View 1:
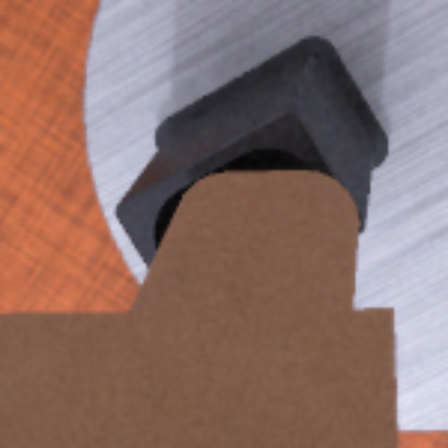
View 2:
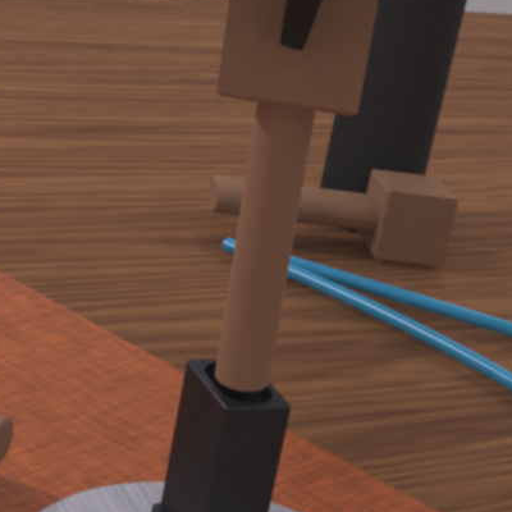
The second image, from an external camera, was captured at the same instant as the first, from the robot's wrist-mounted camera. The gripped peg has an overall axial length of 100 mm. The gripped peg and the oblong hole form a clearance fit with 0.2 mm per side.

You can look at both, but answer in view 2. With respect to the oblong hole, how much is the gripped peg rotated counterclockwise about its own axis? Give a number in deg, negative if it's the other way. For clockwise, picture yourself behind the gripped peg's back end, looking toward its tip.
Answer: -28
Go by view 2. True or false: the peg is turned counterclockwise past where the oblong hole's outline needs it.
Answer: False
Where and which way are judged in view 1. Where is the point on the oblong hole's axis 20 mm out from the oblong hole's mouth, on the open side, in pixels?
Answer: (217, 267)
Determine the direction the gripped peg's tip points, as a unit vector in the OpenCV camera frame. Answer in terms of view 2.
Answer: [-0.12, 0.93, 0.36]
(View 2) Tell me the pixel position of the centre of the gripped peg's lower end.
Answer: (242, 372)
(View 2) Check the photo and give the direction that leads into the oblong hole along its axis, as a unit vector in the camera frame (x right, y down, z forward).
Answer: [-0.15, 0.93, 0.35]
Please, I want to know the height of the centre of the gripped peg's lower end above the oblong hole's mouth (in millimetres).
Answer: 4.4
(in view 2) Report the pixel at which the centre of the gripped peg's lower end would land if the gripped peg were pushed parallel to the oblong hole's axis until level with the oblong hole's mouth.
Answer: (239, 389)
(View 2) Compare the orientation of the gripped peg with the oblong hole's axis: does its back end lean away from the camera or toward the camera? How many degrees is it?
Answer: 1° toward
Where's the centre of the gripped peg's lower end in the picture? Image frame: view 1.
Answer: (266, 222)
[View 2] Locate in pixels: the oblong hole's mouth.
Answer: (238, 382)
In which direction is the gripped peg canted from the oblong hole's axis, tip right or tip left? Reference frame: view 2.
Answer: Right
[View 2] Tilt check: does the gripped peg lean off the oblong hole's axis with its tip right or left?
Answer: Right
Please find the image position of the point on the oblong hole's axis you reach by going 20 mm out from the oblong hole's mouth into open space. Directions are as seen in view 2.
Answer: (253, 306)
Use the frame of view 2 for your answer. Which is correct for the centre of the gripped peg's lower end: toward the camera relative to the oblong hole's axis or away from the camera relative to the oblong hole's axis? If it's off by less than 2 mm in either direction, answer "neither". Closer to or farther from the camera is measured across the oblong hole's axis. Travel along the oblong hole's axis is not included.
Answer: Toward
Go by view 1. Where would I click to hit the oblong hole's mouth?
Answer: (238, 219)
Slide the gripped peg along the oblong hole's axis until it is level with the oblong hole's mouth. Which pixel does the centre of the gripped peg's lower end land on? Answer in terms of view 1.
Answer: (270, 213)
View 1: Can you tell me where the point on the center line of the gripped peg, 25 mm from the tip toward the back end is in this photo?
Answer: (247, 295)
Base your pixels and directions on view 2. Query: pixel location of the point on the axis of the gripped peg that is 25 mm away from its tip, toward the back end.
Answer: (258, 275)
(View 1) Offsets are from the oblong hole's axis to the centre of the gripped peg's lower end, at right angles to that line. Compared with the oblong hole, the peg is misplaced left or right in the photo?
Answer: Right
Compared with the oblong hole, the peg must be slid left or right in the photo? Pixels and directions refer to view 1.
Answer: Left
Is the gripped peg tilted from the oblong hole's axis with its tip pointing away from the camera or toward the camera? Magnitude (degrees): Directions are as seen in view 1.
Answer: 1° toward
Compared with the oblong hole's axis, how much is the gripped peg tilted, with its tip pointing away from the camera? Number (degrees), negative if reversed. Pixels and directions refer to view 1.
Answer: -1
